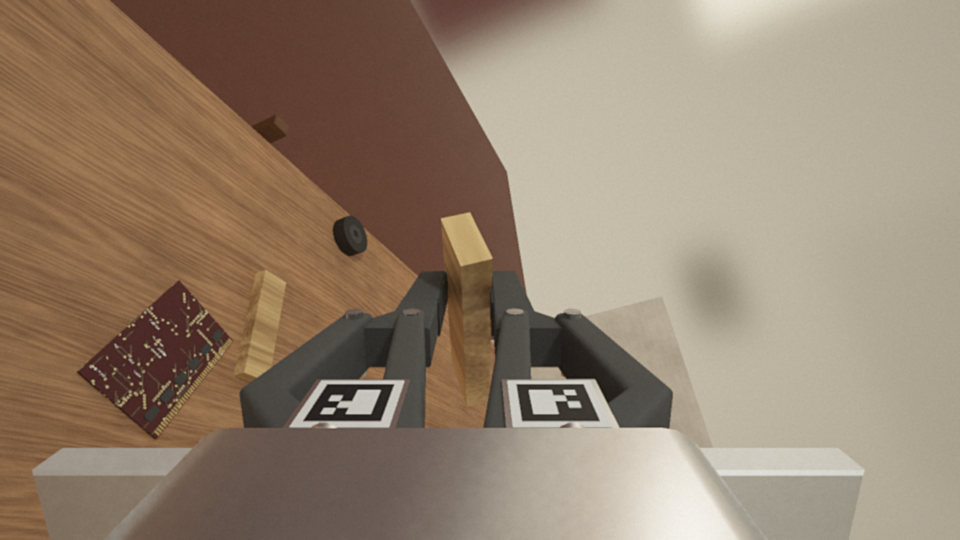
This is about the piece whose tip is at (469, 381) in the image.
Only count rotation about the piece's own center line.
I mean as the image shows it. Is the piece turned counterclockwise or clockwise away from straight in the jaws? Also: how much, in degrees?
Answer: Counterclockwise, 18°
